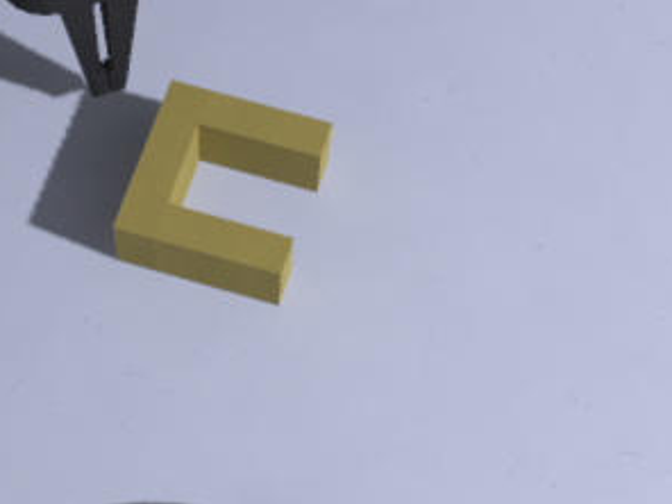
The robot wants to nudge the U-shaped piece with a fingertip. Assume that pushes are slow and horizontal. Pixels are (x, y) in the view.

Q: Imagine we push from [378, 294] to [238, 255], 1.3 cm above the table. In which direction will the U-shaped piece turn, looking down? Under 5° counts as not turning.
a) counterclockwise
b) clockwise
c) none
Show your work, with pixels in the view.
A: In the view, it goes mostly left.
The center of mass is at [211, 188].
The push's line passes below the center of mass.
Pushing left, below the center of mass, turns it clockwise.
Answer: b
